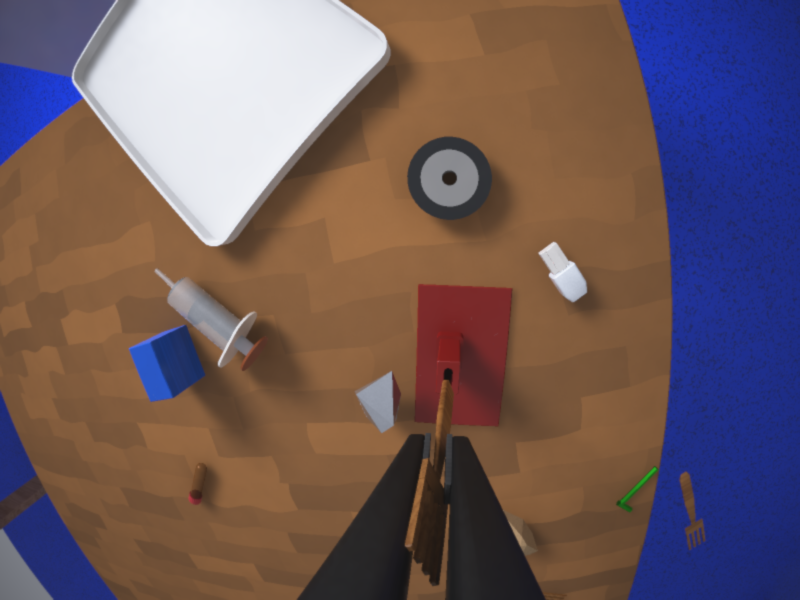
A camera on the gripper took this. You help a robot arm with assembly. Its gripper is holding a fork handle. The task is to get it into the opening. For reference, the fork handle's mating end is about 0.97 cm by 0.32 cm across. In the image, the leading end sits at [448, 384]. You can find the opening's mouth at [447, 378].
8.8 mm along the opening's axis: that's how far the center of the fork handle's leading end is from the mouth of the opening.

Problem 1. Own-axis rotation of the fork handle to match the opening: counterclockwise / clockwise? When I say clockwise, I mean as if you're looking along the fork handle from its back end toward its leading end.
clockwise
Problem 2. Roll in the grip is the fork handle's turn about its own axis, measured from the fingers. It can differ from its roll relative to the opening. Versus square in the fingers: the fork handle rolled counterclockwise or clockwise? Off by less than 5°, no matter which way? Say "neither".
counterclockwise
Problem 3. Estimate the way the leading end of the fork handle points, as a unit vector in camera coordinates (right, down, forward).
[0.16, -0.23, 0.96]
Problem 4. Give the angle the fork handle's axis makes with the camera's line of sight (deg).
26
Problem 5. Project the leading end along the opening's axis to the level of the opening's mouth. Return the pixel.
[448, 377]
